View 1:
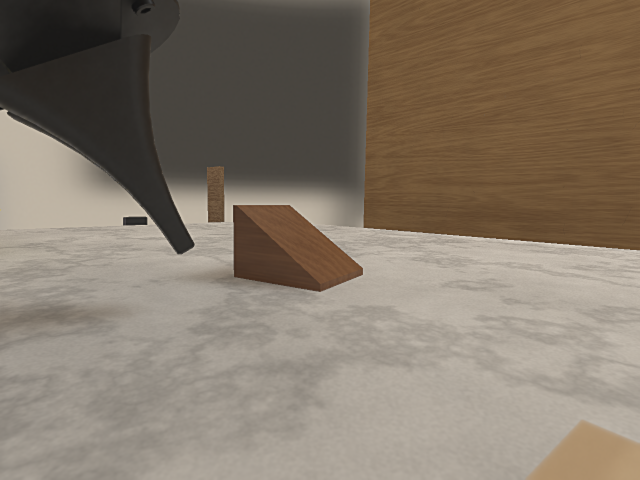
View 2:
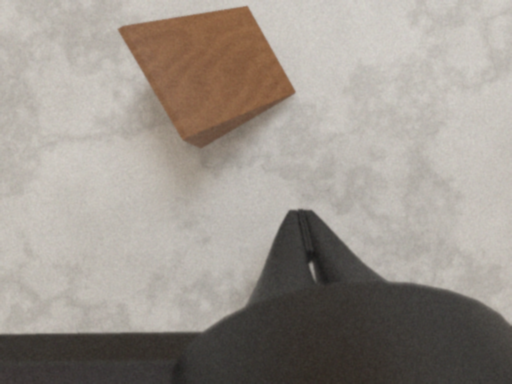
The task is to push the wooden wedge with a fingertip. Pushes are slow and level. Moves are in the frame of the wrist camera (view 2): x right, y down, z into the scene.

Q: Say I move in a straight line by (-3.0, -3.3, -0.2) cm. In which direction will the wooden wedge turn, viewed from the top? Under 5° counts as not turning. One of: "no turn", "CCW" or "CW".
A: CW

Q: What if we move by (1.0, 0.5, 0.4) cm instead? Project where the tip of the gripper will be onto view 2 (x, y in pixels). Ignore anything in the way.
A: (326, 226)
